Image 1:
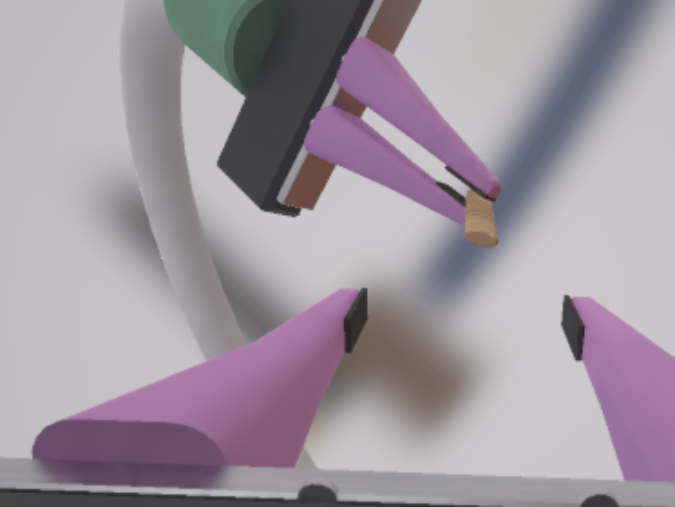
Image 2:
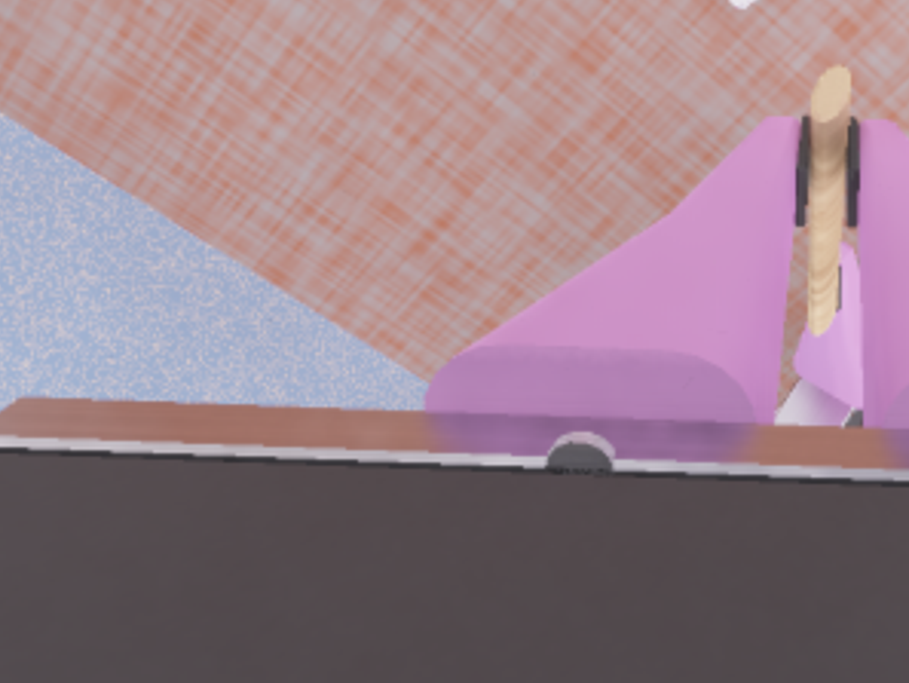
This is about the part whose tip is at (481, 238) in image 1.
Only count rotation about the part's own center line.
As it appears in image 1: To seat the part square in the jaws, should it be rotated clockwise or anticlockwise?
Clockwise
